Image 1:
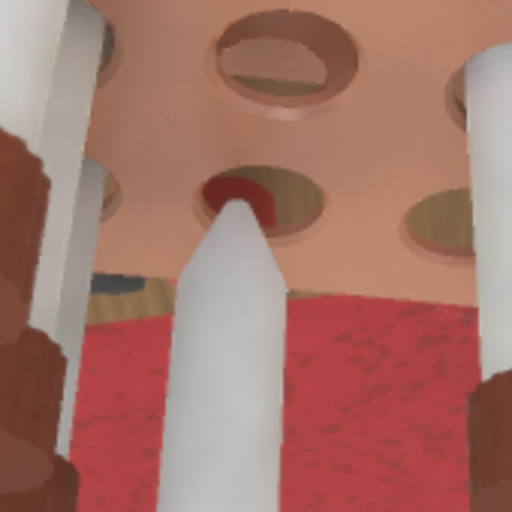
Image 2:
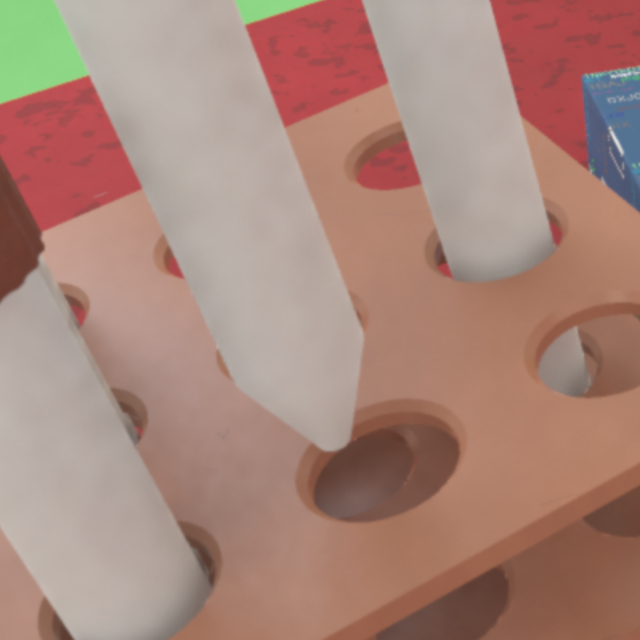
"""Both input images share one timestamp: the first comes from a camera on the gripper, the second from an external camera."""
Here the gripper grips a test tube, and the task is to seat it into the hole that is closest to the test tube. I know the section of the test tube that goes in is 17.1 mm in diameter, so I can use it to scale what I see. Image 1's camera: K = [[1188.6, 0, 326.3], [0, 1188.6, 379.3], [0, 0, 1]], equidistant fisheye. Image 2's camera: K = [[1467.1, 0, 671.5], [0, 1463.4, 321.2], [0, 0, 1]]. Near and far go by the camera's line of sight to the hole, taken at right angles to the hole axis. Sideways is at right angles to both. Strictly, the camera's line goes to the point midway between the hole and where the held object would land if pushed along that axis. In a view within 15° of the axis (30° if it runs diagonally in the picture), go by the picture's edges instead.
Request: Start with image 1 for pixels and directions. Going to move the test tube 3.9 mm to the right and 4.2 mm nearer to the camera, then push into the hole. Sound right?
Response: Not yet. That move goes the wrong way. Shift the test tube 3.9 mm to the right and 4.2 mm further from the camera. Then slide it straight in.
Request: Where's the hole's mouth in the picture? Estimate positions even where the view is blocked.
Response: (261, 208)
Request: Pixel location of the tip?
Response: (237, 207)
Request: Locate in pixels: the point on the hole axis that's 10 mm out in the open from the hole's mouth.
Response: (258, 258)
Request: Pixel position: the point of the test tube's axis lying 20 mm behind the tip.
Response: (230, 313)
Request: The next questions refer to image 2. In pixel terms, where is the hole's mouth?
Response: (381, 458)
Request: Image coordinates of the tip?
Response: (334, 440)
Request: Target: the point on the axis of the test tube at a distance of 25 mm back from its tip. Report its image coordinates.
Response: (272, 294)
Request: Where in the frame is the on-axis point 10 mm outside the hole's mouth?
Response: (359, 403)
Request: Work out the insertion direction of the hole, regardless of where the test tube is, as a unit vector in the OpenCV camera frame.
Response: [0.16, 0.77, 0.62]
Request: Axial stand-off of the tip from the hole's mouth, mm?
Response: 3.1 mm
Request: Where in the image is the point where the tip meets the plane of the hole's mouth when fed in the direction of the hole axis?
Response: (342, 456)
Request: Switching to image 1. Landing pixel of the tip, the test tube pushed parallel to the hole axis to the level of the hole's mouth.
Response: (238, 192)
